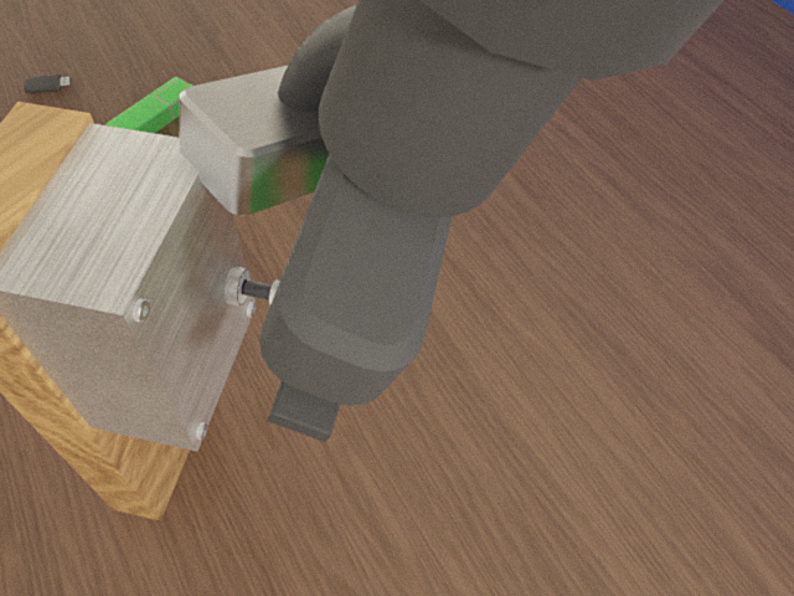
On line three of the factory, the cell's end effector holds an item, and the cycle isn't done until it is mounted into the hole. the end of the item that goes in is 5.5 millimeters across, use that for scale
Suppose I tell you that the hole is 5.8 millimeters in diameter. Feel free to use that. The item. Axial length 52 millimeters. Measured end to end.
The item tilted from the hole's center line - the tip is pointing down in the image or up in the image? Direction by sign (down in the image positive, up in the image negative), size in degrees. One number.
0
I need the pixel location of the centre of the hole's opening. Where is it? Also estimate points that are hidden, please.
x=244, y=287
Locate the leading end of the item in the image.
x=244, y=287
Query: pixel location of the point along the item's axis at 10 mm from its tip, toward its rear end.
x=271, y=292
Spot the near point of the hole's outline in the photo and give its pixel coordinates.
x=241, y=286
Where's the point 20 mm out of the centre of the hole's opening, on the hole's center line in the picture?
x=298, y=297
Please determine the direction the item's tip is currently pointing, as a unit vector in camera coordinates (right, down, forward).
[-0.97, -0.18, 0.16]
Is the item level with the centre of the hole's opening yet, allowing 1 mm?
yes
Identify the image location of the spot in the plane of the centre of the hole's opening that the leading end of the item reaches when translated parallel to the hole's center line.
x=243, y=287
